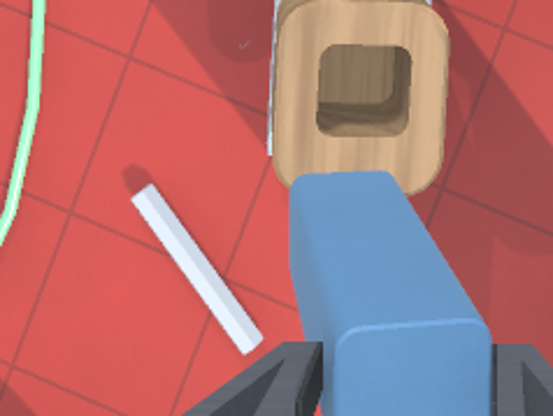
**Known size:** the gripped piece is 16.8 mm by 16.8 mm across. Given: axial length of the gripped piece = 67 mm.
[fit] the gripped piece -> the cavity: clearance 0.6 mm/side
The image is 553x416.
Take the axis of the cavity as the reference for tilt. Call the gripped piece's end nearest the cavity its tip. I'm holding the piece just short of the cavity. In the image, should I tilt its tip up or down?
Up
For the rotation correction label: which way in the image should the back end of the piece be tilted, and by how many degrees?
Left, 2°
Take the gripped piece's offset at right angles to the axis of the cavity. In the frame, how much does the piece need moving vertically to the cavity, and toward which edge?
10.9 mm, toward the top edge
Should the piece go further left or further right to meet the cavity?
right
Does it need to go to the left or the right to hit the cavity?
right
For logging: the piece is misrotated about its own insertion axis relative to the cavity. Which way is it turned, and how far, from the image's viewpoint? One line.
counterclockwise 2 degrees
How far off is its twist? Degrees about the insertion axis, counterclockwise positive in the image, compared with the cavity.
+2
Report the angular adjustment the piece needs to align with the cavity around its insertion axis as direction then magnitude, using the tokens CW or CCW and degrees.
CW 2
